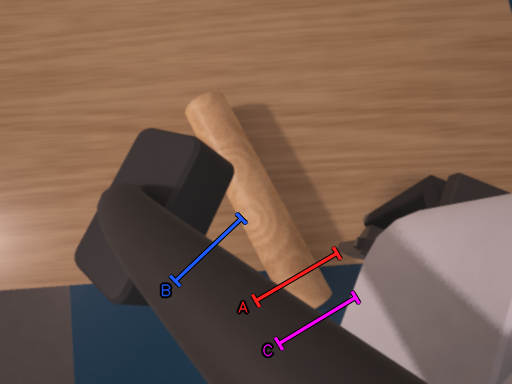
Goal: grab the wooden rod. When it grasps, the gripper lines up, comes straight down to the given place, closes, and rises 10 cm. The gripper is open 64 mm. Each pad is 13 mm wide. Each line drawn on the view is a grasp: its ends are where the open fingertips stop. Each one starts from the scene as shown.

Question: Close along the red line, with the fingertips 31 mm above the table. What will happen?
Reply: It slips out of the fingers as they lift.

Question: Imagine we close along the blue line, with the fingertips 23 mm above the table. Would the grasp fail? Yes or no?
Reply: Yes
